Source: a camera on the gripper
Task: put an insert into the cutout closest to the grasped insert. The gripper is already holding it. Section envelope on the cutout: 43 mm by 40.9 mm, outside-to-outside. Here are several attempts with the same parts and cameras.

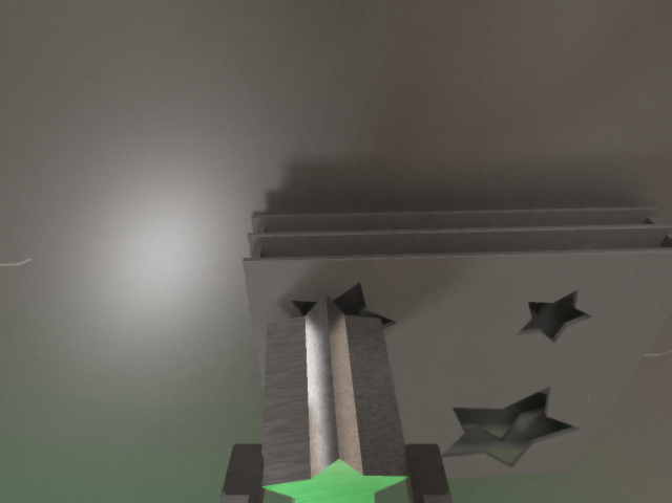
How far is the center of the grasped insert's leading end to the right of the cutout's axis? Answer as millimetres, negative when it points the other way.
-6.2
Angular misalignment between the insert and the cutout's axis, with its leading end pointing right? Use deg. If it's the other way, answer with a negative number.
-2
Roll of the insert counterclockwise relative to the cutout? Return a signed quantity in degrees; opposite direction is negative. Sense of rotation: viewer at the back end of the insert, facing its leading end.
16
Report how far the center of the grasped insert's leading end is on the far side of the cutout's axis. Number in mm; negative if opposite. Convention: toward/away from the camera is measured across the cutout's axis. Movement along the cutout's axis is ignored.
-0.9
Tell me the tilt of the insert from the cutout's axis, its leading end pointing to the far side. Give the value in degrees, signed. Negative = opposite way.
-6

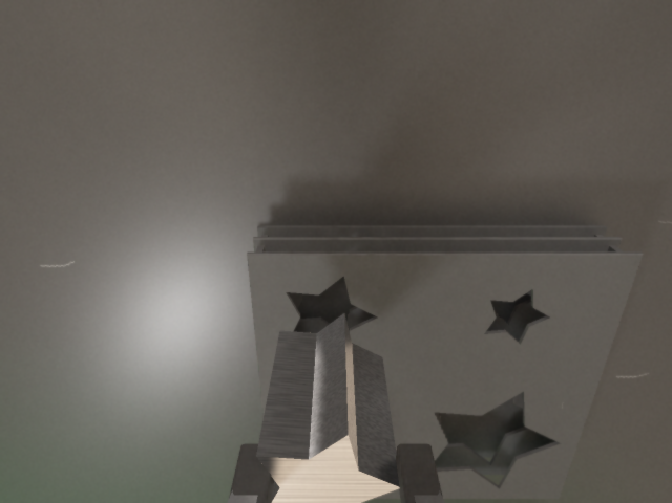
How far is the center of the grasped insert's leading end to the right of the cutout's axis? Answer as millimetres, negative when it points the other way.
0.0
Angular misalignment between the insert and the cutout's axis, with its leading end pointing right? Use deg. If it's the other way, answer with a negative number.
0
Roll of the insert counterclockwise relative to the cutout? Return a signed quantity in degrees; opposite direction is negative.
0
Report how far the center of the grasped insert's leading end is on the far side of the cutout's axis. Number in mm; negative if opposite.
0.0
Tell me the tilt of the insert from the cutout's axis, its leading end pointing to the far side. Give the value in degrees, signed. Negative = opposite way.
0

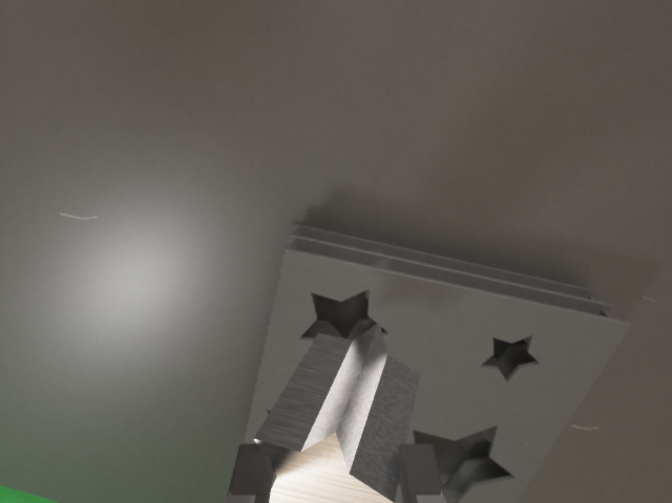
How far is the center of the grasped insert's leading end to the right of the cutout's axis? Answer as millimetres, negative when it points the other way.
7.7
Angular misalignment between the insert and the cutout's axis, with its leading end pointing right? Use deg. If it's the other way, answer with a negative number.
17
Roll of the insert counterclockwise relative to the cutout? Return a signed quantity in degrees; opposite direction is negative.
17
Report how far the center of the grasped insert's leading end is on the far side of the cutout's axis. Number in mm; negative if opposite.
-4.4
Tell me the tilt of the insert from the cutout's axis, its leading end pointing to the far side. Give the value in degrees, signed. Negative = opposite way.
4

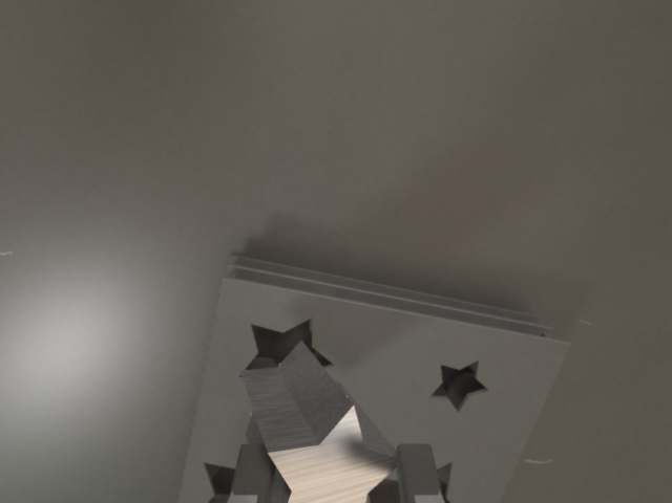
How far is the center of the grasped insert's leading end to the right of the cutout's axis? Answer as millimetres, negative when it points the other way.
0.5
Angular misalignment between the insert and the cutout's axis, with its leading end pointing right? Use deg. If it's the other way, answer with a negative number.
-12
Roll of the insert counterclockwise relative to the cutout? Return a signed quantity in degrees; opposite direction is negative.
15
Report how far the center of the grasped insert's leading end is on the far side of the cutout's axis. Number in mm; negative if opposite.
2.5
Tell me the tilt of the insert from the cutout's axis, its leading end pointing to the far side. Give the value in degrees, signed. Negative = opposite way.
10

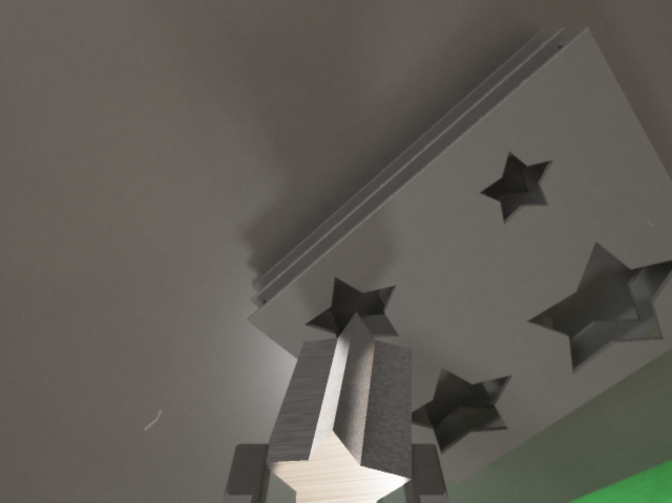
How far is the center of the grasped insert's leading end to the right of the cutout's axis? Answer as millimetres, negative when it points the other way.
-3.3
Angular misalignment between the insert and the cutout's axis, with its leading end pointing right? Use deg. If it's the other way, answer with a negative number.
14
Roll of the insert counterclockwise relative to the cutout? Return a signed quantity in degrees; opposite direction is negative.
-22
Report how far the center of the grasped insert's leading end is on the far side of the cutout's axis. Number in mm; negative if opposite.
4.4
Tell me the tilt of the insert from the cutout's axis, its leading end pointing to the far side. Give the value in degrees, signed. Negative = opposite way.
3

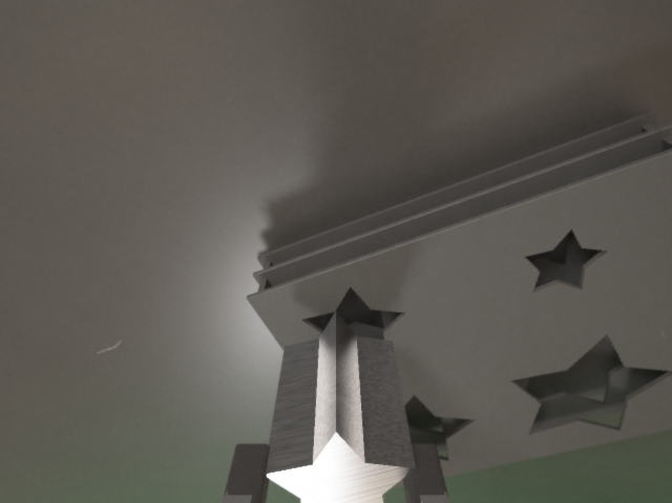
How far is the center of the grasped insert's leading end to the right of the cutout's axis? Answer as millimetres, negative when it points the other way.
-6.3
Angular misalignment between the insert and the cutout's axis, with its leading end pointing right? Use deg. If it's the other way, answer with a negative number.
-1
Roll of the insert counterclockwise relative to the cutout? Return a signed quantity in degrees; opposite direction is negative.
-2
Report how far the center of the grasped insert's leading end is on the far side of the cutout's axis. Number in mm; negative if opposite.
1.8
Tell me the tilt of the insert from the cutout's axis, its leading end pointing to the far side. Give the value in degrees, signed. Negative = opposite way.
8

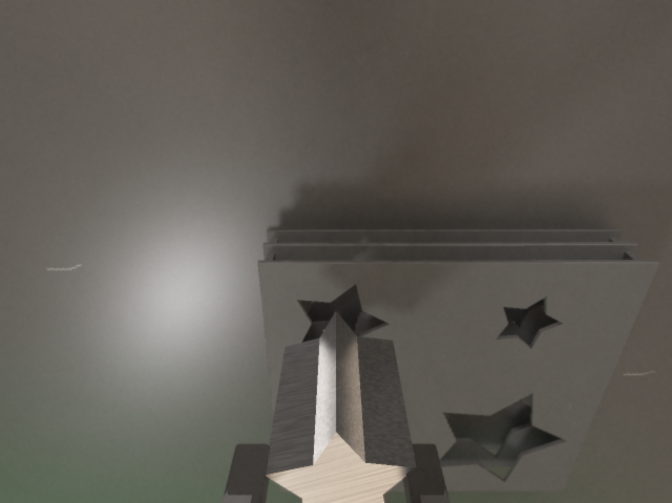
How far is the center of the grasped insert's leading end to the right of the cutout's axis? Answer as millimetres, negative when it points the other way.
0.1
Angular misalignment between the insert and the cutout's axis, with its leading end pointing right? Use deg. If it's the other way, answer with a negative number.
0
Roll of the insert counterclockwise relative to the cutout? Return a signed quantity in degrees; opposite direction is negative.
22
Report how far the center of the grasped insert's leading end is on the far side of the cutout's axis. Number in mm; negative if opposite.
-3.4
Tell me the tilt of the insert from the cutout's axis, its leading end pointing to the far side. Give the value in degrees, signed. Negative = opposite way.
4

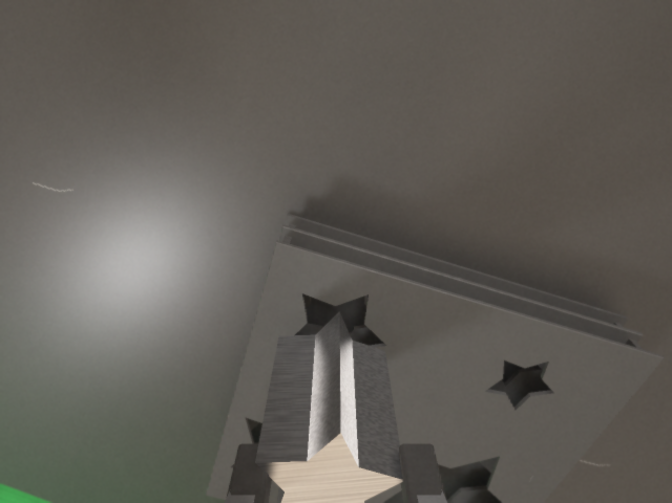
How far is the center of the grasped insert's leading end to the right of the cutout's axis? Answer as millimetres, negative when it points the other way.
-1.5
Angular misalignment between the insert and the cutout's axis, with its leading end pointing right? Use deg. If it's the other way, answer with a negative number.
-3
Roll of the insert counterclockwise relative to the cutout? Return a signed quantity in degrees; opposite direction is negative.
25
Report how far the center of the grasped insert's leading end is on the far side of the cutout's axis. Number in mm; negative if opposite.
3.4
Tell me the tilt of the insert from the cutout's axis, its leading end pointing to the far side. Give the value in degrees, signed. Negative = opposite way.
0
